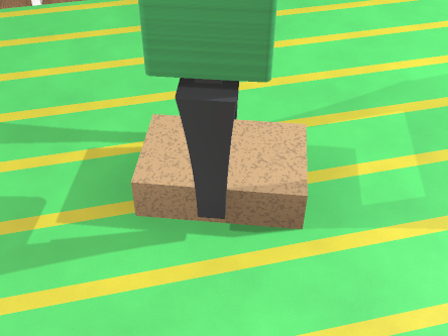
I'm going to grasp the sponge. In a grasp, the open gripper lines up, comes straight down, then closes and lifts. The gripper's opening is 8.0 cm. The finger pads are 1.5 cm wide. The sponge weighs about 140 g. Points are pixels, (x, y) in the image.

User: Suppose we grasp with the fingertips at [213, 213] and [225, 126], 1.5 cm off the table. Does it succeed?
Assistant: Yes.
